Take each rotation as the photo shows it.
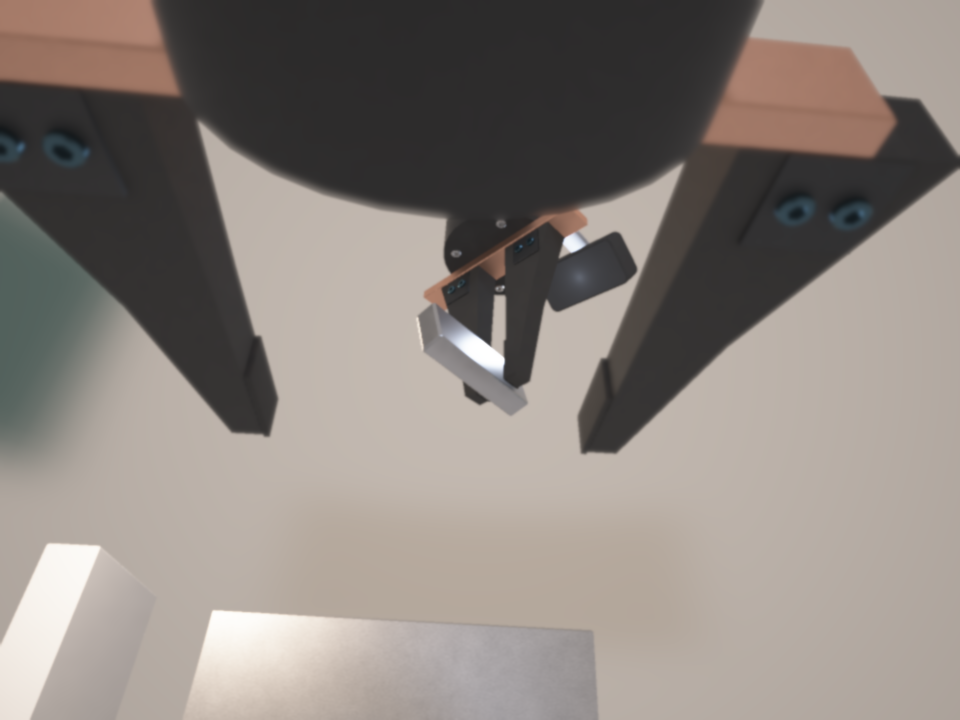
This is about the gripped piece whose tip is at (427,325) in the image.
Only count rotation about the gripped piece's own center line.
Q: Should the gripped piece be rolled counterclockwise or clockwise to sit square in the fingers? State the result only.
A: clockwise
